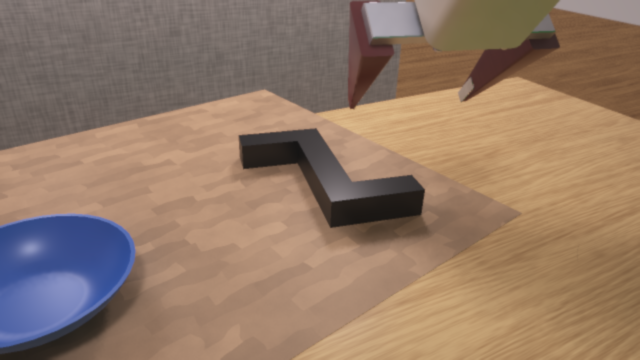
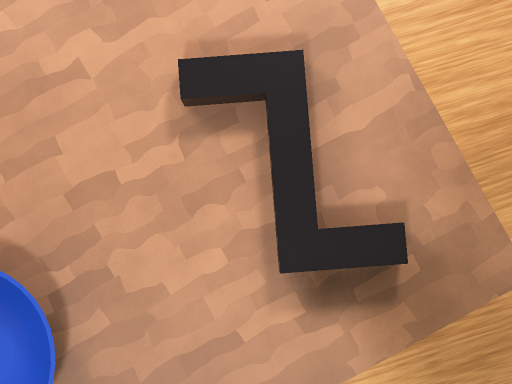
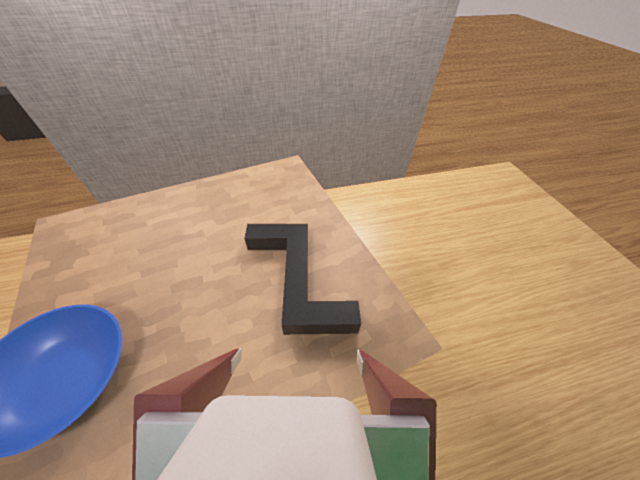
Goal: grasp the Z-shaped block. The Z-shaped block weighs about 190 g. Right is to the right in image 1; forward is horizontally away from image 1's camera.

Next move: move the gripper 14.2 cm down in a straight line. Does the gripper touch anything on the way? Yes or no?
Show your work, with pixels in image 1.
Path of the gripper's tip: [407, 100] to [386, 275]
Height above the table: 13.9 cm to -0.3 cm
After 13.8 cm, a finger hits the table at [343, 282].
Answer: Yes
